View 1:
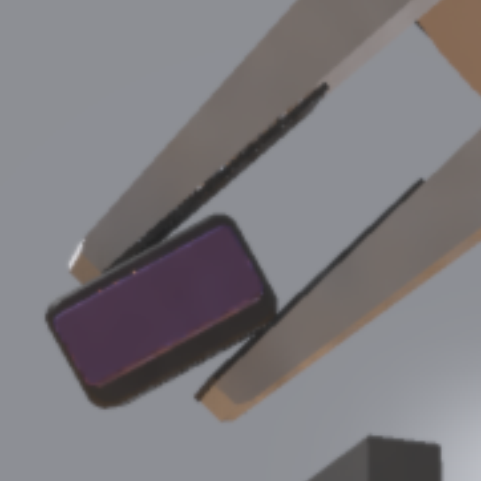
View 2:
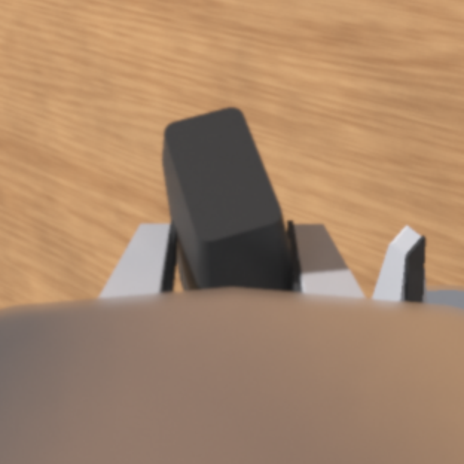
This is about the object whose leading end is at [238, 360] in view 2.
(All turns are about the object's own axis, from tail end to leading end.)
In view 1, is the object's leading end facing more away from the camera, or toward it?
toward
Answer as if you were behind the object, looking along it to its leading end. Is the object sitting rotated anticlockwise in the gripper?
yes
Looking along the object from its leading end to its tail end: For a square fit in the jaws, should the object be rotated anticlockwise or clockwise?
anticlockwise
